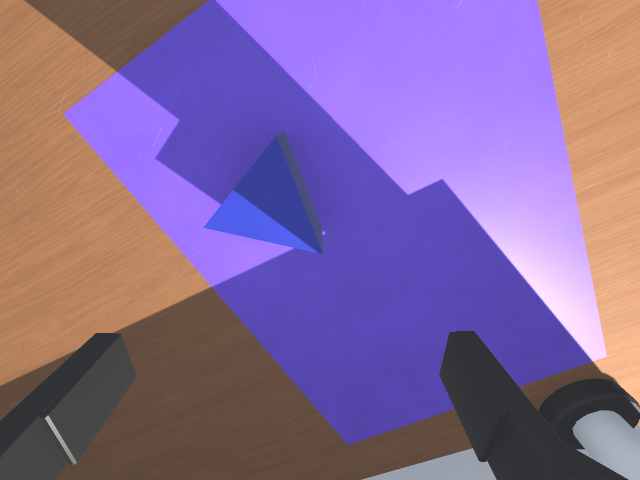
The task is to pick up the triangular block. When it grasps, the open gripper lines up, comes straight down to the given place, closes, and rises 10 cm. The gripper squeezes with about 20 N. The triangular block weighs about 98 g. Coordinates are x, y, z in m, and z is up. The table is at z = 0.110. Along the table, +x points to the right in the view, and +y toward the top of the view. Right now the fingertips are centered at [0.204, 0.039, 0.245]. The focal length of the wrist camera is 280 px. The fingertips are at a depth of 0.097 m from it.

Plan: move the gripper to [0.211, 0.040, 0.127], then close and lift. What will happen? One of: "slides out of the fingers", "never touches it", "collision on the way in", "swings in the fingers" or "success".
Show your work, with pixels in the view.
Open fingertips: [238, 226] and [386, 226]
Their height above the table: 0.017 m
Way in: a finger hits the triangular block at [226, 232].
Answer: collision on the way in
